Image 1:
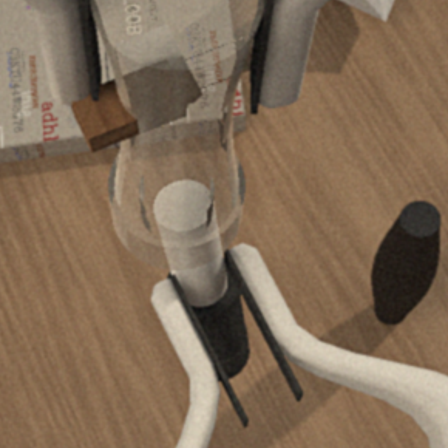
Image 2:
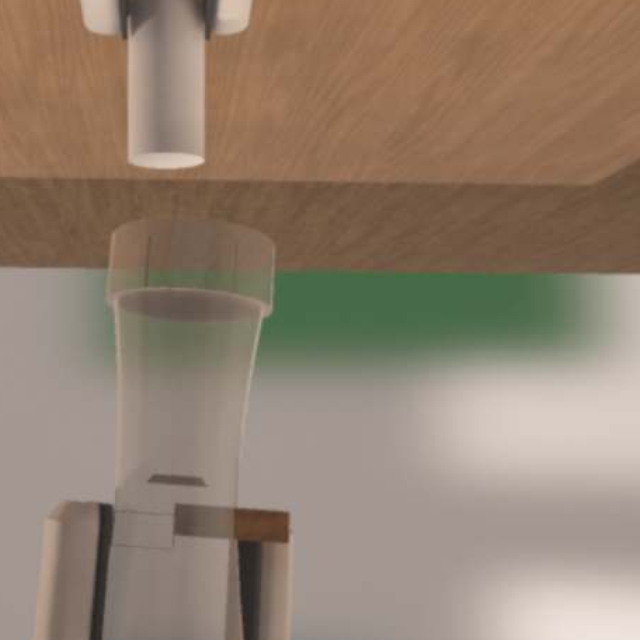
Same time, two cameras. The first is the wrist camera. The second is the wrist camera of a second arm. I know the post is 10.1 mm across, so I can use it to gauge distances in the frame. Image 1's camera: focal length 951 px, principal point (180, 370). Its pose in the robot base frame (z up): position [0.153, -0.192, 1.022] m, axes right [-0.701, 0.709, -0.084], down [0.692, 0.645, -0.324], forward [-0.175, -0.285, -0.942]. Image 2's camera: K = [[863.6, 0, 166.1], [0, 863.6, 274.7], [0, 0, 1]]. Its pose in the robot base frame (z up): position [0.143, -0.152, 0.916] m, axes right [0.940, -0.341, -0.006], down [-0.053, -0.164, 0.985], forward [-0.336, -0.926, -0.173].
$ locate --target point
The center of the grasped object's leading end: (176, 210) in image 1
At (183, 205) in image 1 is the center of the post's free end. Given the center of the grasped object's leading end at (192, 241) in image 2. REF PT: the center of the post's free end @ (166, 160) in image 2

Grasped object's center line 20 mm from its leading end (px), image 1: (177, 142)
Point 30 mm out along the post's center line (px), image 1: (155, 83)
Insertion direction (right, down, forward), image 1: [0.13, 0.40, 0.91]
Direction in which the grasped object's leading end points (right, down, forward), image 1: [0.00, 0.29, 0.96]
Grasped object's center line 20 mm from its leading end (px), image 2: (182, 406)
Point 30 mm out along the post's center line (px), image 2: (166, 389)
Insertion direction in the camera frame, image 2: [0.00, -1.00, 0.07]
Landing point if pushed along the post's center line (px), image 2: (192, 147)
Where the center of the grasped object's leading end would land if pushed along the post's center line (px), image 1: (186, 250)
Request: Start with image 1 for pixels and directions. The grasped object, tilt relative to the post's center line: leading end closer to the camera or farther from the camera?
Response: Farther
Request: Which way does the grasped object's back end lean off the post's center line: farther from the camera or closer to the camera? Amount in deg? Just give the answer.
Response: 9° closer
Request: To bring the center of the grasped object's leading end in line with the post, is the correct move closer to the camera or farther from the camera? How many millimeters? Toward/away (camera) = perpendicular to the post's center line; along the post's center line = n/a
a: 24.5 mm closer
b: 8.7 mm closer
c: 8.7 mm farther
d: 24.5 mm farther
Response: c
